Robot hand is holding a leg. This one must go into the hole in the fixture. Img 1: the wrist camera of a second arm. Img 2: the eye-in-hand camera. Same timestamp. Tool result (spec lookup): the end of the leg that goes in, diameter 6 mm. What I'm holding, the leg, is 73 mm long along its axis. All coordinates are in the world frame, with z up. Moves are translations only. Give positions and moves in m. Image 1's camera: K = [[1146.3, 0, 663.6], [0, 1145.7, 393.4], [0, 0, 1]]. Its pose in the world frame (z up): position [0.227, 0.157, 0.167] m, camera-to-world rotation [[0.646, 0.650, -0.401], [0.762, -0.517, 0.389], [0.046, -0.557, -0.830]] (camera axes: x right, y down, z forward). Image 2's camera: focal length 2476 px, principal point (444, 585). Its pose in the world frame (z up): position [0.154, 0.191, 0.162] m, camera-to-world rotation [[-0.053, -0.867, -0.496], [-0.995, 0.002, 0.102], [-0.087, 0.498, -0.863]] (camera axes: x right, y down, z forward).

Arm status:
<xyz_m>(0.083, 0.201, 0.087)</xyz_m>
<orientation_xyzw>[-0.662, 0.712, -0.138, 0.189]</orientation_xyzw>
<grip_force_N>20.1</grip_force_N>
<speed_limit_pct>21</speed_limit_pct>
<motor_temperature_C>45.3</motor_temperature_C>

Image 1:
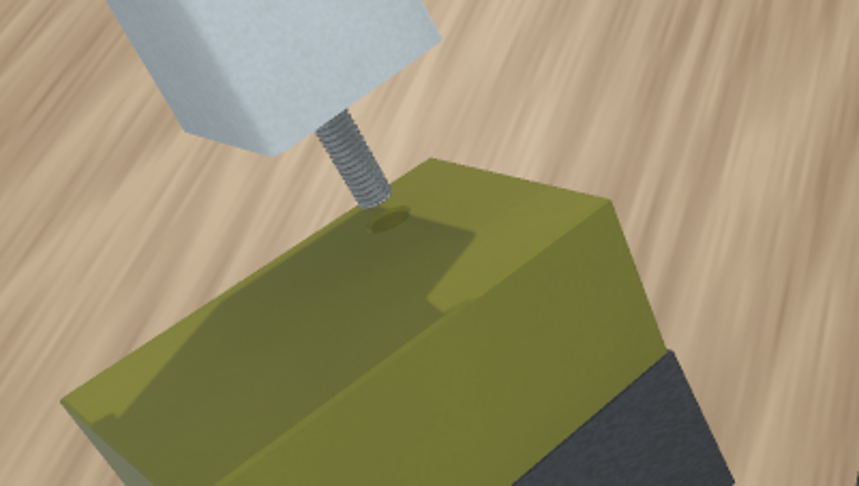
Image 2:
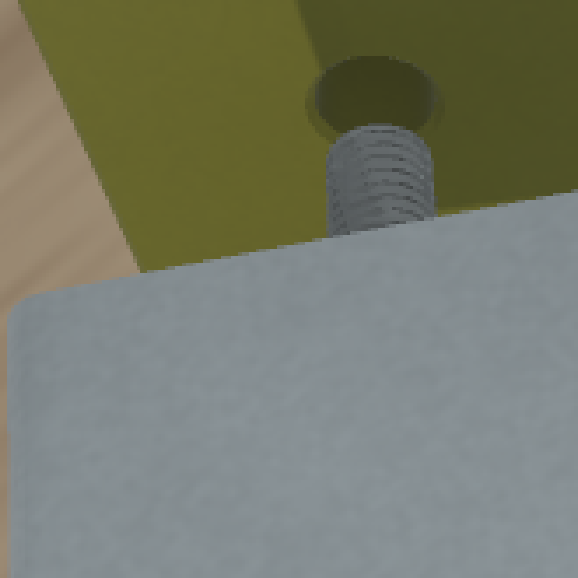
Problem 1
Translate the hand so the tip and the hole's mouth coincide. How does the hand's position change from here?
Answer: (0.002, 0.000, -0.003)
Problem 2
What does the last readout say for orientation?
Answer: [-0.662, 0.712, -0.138, 0.189]
